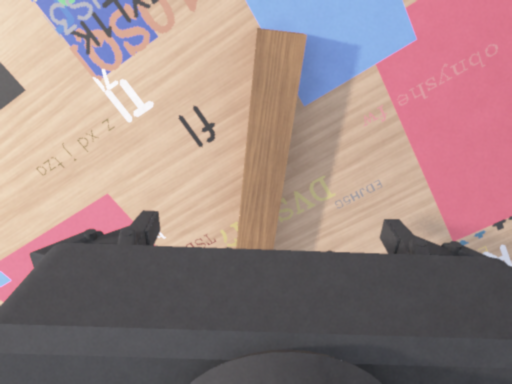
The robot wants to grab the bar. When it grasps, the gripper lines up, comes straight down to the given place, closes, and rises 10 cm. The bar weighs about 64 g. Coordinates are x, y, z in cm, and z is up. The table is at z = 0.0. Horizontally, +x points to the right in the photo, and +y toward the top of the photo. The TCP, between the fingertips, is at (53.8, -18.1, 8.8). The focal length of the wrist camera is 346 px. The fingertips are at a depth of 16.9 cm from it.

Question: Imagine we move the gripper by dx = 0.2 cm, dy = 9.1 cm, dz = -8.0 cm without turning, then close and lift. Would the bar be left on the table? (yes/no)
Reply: yes
